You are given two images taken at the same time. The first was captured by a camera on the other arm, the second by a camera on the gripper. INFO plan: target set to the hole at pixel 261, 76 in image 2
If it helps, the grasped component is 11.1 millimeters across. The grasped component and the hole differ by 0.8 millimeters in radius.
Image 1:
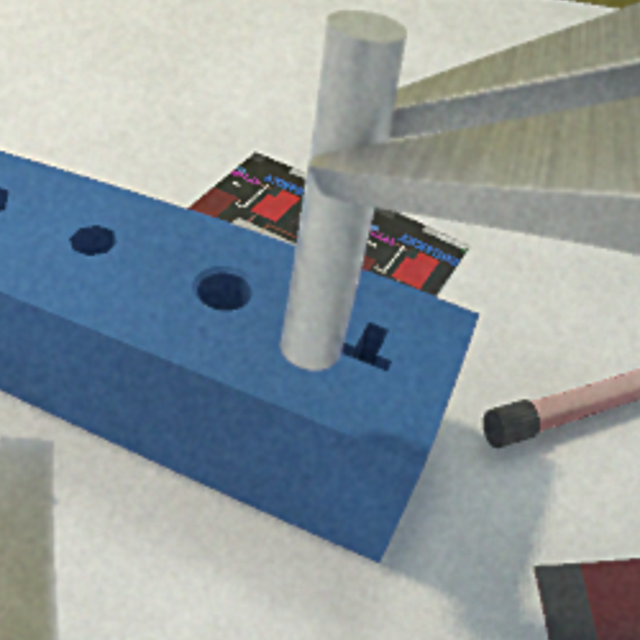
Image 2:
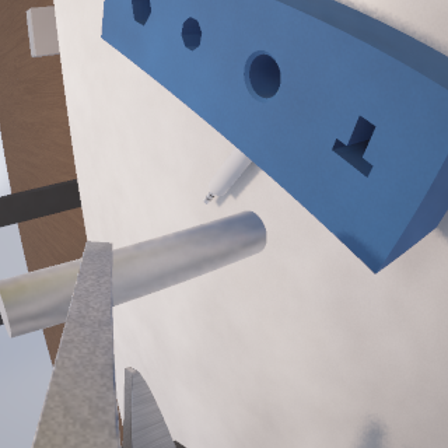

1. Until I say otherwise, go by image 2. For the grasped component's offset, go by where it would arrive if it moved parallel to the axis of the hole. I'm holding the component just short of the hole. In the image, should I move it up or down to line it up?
up
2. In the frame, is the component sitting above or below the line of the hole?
Below
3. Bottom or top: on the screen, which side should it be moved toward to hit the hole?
top
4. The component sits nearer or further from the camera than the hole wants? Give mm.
Nearer, 4 mm.
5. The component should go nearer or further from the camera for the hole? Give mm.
Further, 4 mm.
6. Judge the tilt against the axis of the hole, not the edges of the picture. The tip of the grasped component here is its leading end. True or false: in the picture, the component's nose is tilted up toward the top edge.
False
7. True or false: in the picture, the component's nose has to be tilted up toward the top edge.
True
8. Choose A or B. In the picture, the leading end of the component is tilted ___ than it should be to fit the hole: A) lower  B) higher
A
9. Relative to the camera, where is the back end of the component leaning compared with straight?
Toward the camera
